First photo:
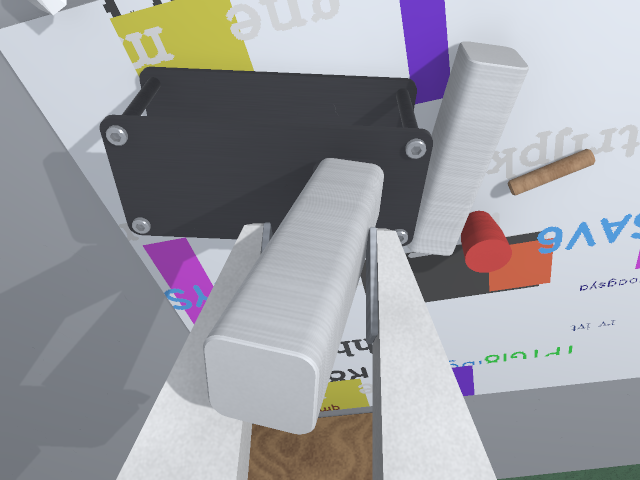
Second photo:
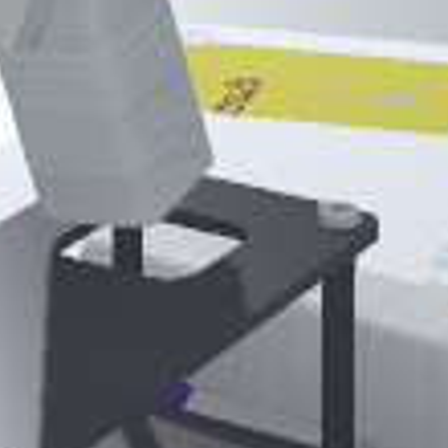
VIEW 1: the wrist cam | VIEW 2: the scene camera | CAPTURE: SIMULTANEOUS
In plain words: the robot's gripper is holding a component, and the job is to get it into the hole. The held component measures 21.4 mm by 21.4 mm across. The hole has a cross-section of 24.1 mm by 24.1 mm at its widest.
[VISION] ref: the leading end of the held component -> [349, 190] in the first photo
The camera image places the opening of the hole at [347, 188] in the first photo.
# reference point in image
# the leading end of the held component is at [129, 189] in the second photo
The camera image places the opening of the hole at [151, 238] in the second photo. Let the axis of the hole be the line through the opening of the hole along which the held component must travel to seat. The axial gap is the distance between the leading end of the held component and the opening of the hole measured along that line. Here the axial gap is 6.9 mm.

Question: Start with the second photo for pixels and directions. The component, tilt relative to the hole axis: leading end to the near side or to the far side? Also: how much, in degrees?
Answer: 6 deg to the far side

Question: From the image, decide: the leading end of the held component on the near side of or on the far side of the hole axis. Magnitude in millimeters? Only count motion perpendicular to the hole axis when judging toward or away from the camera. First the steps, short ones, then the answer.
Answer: The second photo: leading end at [129, 189], hole at [151, 238]
The first photo: leading end at [349, 190], hole at [347, 188]
Let g be the gap along the axis, d the offset away from the second photo's camera, and s the offset to the right in the second photo
s ≈ -3.2 mm
In the second photo it looks 7.2 mm out along the axis: 0.92 g + 0.38 d = 7.2
In the first photo it looks 0.8 mm across the axis (right is positive): 0.9 d + 0.44 s = 0.8
Solving: g = 6.8 mm, d = 2.5 mm
So: 2.5 mm to the far side

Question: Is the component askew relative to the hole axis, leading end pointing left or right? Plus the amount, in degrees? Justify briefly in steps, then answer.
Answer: Leading end at [129, 189]
20 mm back along its center line: [94, 70]
If it were straight, that would be at [128, 61]
The difference has a component of 33.6 px left
At about 6.82 px/mm, that's 33.6 / 6.82 = 4.9 mm
Its rear end leans asin(4.9 / 20) = 14° that way, so its leading end points right
So: 14 deg right
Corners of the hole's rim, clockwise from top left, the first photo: [313, 156], [386, 160], [377, 217], [311, 214]
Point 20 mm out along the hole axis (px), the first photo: [348, 224]
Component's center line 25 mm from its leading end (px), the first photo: [332, 226]
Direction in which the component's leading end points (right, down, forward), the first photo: [0.24, -0.50, 0.83]
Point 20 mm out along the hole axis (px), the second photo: [150, 110]
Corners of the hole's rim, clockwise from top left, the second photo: [38, 248], [124, 196], [262, 229], [180, 284]
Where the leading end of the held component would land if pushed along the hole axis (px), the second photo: [129, 232]
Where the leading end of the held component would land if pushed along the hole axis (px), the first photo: [349, 178]

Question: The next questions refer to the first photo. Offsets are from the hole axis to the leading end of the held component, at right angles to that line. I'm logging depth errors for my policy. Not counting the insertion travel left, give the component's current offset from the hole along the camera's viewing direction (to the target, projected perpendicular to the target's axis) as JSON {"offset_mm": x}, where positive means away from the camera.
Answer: {"offset_mm": -3.9}

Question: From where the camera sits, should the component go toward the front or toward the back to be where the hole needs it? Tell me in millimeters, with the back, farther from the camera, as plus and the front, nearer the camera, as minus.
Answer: +3.9 mm
